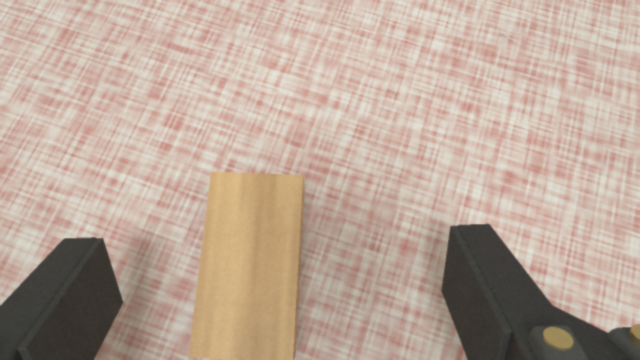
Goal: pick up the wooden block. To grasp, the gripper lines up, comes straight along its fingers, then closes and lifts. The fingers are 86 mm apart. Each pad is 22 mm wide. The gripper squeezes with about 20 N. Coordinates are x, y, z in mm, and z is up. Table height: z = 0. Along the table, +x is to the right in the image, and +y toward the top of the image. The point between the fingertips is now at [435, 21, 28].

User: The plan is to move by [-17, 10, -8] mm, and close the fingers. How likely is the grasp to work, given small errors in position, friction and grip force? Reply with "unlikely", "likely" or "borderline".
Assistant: borderline

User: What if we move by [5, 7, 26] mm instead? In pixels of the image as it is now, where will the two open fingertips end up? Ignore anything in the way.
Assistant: [88, 226] and [500, 212]

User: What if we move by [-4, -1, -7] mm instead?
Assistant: [110, 276] and [423, 265]
